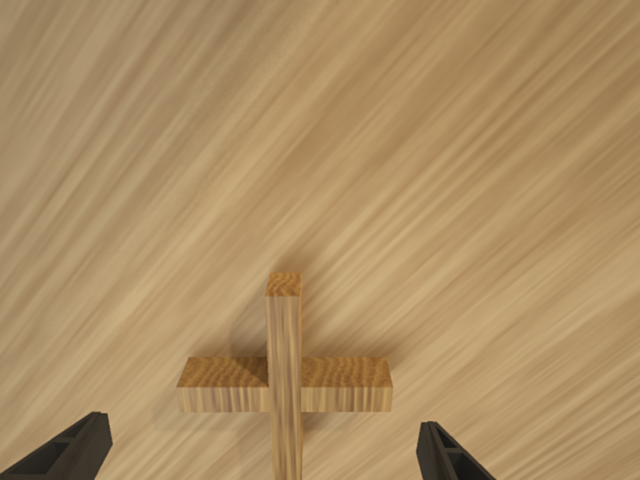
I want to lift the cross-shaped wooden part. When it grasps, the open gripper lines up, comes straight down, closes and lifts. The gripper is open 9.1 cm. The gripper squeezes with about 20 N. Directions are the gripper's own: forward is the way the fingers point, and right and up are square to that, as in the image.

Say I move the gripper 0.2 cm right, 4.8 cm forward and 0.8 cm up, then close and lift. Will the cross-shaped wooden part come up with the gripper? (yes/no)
no

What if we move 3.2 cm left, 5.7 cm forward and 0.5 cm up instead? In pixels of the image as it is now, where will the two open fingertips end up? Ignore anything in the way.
(92, 307) and (313, 315)

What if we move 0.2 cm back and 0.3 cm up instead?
(107, 424) and (420, 433)

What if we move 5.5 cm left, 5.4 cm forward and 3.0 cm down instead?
(46, 379) and (257, 385)

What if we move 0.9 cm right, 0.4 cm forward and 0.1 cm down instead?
(148, 419) and (444, 428)

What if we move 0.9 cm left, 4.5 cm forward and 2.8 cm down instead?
(145, 392) and (364, 399)
